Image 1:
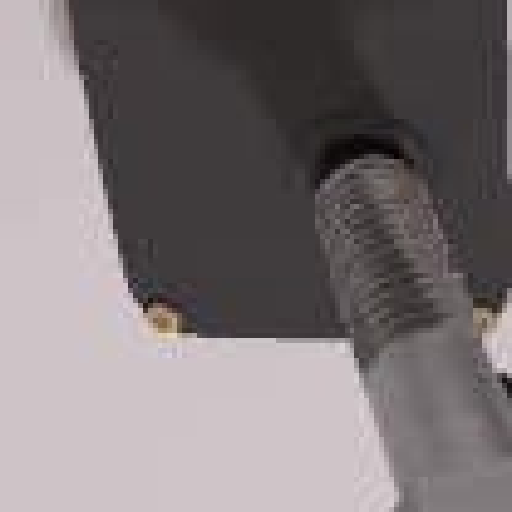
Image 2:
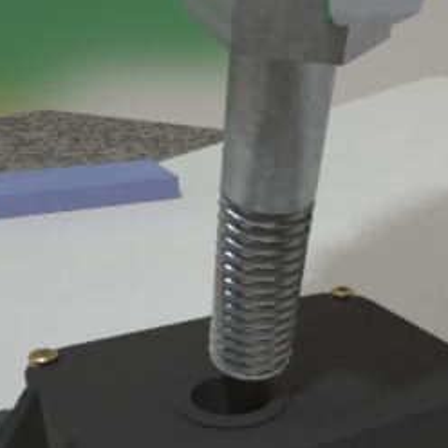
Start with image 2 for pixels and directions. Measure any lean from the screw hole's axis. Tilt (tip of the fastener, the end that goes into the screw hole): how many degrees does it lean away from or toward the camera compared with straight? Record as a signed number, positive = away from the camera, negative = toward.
15.5°

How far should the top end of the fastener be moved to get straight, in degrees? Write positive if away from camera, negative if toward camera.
+15.5°

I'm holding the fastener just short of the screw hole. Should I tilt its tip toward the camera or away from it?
Toward the camera.

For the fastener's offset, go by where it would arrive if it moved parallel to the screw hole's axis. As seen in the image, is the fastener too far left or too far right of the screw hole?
Too far right

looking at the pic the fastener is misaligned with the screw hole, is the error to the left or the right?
to the right

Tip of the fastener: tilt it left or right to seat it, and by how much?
Right by 5.4°
